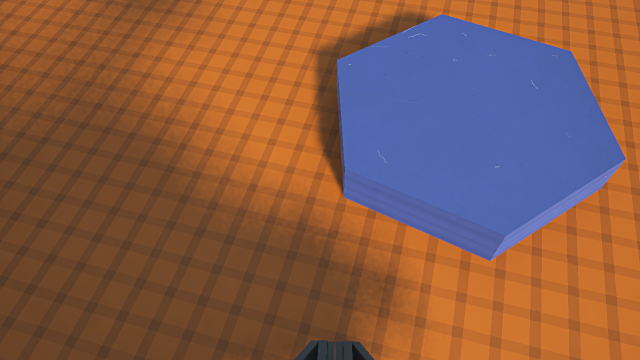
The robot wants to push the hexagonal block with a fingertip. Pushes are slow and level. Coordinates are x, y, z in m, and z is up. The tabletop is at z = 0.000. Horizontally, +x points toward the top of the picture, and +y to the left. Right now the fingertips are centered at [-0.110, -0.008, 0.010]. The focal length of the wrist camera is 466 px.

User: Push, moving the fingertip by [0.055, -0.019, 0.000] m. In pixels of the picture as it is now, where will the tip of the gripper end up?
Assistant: [397, 154]

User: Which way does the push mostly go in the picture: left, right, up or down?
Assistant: up

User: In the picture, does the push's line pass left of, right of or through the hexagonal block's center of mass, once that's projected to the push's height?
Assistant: Left of it

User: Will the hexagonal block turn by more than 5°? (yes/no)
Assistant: yes

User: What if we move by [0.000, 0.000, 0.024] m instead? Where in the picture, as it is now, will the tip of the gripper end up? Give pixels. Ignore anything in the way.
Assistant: [335, 320]
